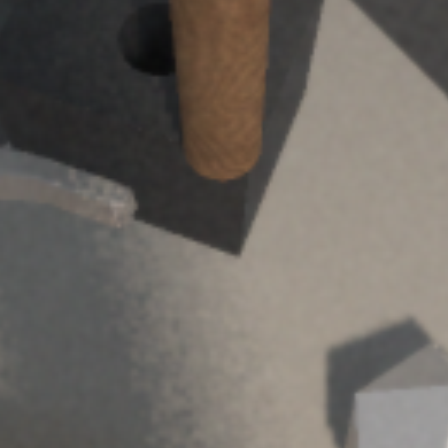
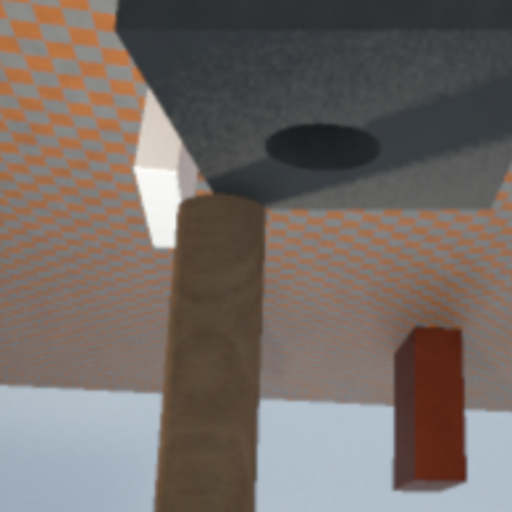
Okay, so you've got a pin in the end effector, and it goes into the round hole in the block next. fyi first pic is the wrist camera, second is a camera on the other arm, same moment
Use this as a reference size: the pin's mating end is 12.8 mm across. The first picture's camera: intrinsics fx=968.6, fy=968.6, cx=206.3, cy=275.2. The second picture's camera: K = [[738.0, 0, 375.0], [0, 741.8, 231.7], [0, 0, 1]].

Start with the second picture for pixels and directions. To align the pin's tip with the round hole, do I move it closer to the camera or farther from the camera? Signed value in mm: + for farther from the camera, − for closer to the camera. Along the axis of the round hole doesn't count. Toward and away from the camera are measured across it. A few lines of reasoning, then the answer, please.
The second picture: leading end at [222, 210], round hole at [323, 148]
The first picture: leading end at [222, 145], round hole at [159, 39]
Let g be the gap along the axis, d the offset away from the second picture's camera, and s the offset to the right in the second picture
s ≈ -13.1 mm
In the second picture it looks 9.4 mm out along the axis: 0.92 g + 0.4 d + 0.03 s = 9.4
In the first picture it looks 9.0 mm across the axis (right is positive): 0.82 d + 0.57 s = 9.0
Solving: g = 1.9 mm, d = 20.1 mm
Answer: -20.1
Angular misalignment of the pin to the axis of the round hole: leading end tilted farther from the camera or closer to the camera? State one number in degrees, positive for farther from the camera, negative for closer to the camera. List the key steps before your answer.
If it were straight, the pin would be seen about 72° from end-on
It's seen about 69° from end-on
Its rear end leans 72 - 69 = 3° closer to the camera, so its leading end points farther from the camera
Answer: 3
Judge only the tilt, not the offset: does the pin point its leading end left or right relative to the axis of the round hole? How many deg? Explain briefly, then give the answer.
Leading end at [222, 210]
30 mm back along its center line: [209, 423]
If it were straight, that would be at [208, 424]
The difference has a component of 2.2 px right
At about 7.67 px/mm, that's 2.2 / 7.67 = 0.3 mm
Its rear end leans asin(0.3 / 30) = 1° that way, so its leading end points left
Answer: left, 1°
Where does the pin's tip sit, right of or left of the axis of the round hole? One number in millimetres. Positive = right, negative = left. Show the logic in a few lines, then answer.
Leading end at [222, 210], round hole at [323, 148]
Gap along the axis ≈ 2.0 mm
Pushed straight in, it lands at [222, 197]
Its miss has a component of 97.6 px left
Scale that way ≈ 7.47 px/mm
Offset = 97.6 / 7.47 = 13.1 mm
Answer: -13.1
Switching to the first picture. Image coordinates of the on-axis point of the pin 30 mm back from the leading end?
[220, 40]
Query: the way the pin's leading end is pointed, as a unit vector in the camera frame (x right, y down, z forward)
[0.02, 0.34, 0.94]
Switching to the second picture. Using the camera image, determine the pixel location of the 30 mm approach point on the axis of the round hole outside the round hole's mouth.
[317, 397]
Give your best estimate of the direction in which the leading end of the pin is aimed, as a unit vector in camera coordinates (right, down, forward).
[-0.02, -0.94, 0.33]
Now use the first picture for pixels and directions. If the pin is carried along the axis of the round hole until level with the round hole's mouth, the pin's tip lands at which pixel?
[221, 150]
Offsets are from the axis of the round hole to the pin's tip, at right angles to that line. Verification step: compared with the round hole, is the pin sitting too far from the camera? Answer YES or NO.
NO
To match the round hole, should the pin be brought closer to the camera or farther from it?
Farther
